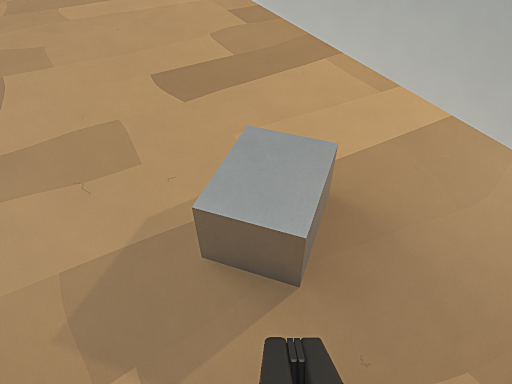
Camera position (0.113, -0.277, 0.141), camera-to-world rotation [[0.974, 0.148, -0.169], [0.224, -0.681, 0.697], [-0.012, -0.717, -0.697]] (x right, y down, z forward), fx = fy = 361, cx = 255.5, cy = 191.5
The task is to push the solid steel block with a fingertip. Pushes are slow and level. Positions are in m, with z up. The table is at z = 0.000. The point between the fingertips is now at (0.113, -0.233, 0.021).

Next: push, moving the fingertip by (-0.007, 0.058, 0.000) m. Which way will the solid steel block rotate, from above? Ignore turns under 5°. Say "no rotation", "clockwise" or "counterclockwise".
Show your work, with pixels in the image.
The push goes from (293, 369) to (298, 227).
In the image, it goes mostly up.
The center of mass is at (271, 199). Projected to the push's height, it's at (271, 193).
The push's line passes right of the center of mass.
Pushing up, right of the center of mass, turns it counterclockwise.
Answer: counterclockwise

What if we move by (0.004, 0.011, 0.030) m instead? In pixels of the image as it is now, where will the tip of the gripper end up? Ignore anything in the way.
(321, 291)

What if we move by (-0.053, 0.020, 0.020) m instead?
(151, 251)
